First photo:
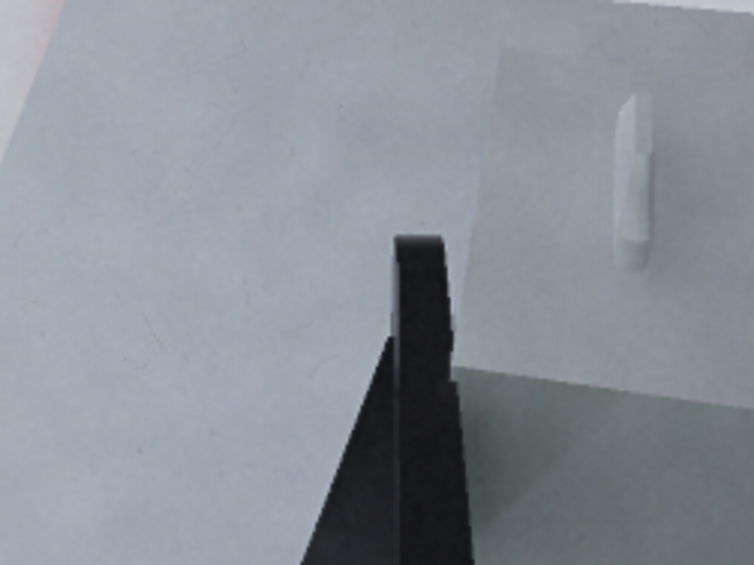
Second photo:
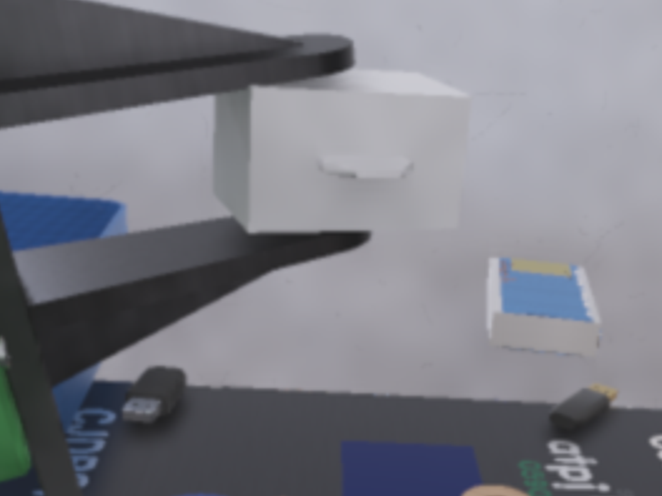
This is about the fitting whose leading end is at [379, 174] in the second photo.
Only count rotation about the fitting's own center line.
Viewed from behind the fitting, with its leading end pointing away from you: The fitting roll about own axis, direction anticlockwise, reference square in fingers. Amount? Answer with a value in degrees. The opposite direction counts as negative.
10.2
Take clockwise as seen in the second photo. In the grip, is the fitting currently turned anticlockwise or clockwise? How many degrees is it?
10.2 degrees clockwise
